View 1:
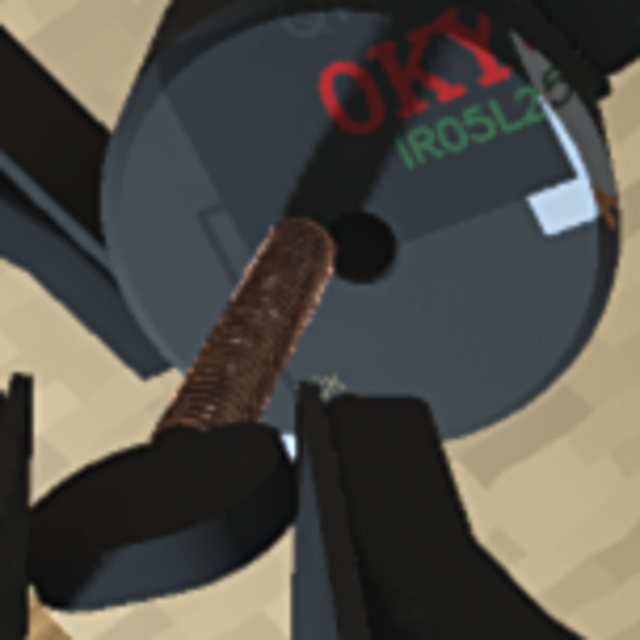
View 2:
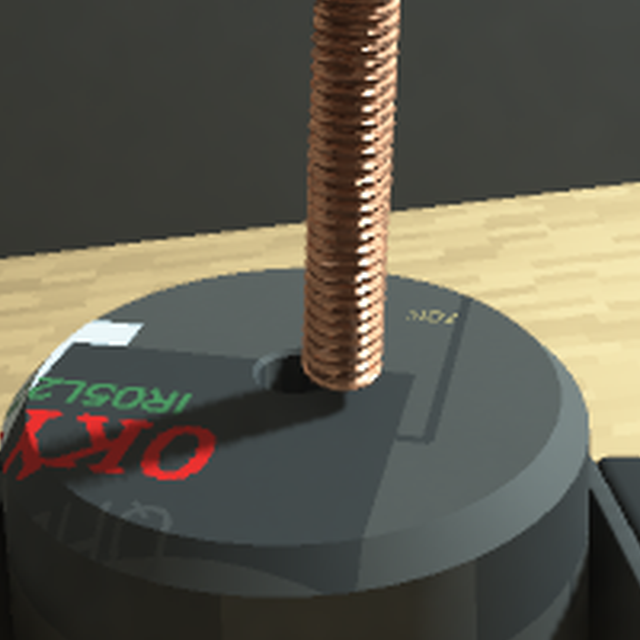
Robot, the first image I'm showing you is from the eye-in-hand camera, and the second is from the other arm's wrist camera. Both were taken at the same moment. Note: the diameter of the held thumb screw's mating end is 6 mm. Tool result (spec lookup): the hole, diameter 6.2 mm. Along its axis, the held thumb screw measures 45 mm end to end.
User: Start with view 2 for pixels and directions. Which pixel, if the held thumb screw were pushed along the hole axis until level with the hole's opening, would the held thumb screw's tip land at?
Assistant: (342, 391)

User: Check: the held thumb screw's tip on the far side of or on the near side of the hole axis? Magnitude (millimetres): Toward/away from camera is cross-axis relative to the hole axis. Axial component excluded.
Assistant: 3 mm to the near side

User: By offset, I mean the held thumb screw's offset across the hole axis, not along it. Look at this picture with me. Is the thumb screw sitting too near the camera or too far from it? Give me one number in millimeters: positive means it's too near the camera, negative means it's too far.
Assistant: +3 mm

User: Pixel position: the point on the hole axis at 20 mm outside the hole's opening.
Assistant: (288, 120)

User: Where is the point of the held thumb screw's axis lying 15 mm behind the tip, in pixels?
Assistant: (348, 188)

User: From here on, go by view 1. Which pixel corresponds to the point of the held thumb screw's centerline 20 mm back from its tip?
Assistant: (239, 366)

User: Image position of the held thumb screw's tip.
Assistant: (301, 249)

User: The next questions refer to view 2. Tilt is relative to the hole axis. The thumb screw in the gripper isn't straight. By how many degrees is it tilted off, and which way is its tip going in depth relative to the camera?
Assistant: 9°, tip away from the camera

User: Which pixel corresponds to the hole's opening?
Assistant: (297, 369)

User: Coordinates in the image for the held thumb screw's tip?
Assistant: (341, 367)

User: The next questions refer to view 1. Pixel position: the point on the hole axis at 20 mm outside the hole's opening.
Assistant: (346, 386)

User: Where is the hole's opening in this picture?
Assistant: (360, 247)

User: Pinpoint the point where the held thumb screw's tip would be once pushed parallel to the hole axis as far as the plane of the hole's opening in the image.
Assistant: (303, 238)
